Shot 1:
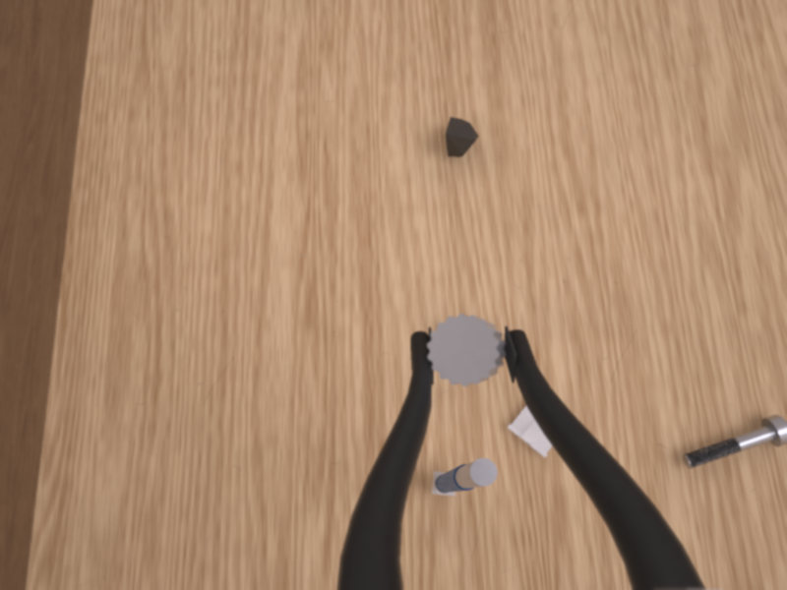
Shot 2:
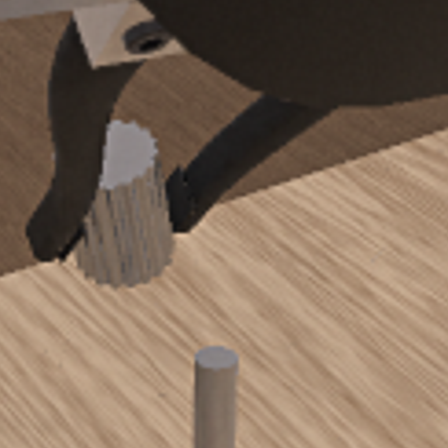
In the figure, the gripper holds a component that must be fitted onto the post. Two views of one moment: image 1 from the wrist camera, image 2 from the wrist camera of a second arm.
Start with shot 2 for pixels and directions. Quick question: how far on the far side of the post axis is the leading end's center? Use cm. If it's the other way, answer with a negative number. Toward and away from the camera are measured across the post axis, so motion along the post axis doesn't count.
2.78
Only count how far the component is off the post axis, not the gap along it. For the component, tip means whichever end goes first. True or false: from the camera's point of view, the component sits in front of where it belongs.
False
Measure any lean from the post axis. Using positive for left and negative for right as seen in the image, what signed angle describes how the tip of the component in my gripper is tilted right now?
-7°
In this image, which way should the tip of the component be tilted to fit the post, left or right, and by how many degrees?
Left, 7 degrees
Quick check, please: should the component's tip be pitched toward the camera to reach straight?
Yes
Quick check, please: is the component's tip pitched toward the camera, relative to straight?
No
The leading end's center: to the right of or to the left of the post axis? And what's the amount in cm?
1.51 cm left
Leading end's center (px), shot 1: (474, 349)
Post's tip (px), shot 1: (483, 472)
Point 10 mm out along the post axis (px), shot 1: (488, 470)
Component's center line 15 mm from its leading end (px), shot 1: (467, 349)
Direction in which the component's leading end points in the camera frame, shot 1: [0.24, 0.08, 0.97]
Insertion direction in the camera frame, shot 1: [0.01, 0.29, 0.96]
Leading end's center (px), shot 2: (125, 253)
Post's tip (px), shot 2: (216, 357)
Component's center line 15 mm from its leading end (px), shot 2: (113, 189)
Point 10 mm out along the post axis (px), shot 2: (217, 303)
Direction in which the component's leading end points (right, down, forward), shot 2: [0.06, 0.63, 0.77]
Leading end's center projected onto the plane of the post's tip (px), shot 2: (126, 273)
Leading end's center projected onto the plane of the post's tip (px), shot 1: (473, 352)
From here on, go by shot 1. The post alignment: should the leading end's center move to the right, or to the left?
Right
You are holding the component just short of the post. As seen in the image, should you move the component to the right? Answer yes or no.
Yes
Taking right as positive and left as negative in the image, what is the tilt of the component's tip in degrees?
14°
